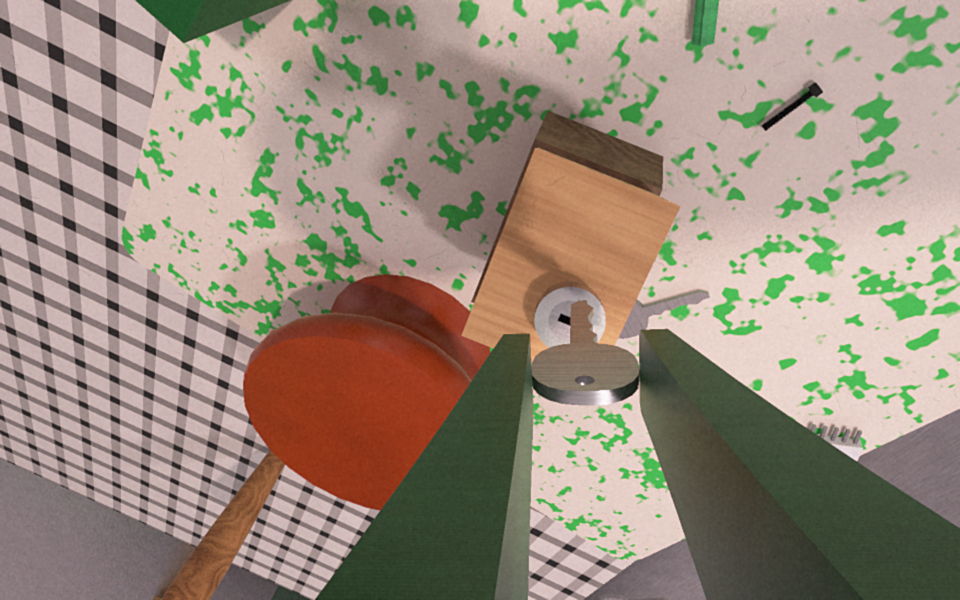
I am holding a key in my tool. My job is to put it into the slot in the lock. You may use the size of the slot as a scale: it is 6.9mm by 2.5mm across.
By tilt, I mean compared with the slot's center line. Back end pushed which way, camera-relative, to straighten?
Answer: Toward the camera.

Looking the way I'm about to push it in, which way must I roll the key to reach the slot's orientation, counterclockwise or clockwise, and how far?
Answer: Clockwise, 25°.

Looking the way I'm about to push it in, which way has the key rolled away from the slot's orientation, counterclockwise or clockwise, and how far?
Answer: Counterclockwise, 25°.

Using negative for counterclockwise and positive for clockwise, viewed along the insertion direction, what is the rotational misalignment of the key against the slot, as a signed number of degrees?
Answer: -25°

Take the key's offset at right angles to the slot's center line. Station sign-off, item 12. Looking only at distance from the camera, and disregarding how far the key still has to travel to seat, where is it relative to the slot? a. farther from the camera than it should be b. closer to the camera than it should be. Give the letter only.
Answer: b

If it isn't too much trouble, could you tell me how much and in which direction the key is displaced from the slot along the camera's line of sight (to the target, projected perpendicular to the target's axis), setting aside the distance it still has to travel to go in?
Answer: 6.5 mm toward the camera

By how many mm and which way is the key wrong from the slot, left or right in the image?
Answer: 4.4 mm right

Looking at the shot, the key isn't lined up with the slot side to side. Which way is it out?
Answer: Right

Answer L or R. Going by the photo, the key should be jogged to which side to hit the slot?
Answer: L

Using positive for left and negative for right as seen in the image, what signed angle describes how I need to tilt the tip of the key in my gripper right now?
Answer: 3°

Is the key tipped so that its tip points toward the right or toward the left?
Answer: Its tip points toward the right.

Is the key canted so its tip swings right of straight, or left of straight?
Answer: Right
